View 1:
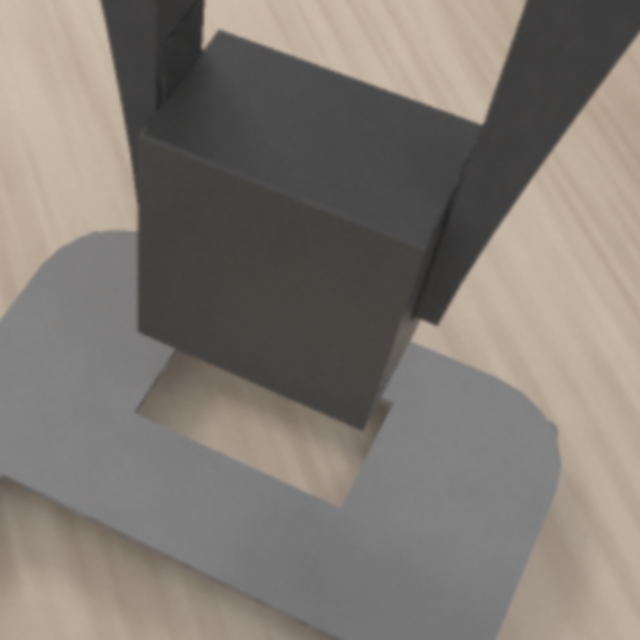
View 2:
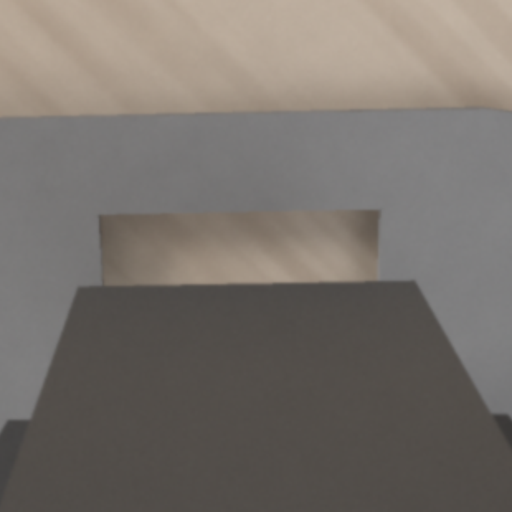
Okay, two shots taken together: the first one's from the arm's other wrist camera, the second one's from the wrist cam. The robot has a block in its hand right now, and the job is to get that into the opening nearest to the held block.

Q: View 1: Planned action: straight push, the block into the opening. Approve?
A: Yes. It's lined up and straight, so slide it straight in.
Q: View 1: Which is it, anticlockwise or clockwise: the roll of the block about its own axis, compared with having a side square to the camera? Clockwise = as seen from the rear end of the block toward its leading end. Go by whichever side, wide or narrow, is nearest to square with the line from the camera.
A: Clockwise
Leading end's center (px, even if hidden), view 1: [278, 329]
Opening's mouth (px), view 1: [264, 407]
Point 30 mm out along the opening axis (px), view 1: [283, 302]
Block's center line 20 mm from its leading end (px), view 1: [294, 245]
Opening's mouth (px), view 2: [240, 291]
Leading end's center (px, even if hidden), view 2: [247, 372]
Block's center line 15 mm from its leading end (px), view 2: [253, 446]
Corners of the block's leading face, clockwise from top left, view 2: [82, 288], [410, 282], [405, 453], [91, 458]
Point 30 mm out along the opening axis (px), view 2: [249, 403]
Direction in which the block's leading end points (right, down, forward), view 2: [0.02, -0.22, 0.98]
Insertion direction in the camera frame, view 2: [0.02, -0.22, 0.98]
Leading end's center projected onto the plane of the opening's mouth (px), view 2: [240, 291]
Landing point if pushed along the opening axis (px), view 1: [264, 408]
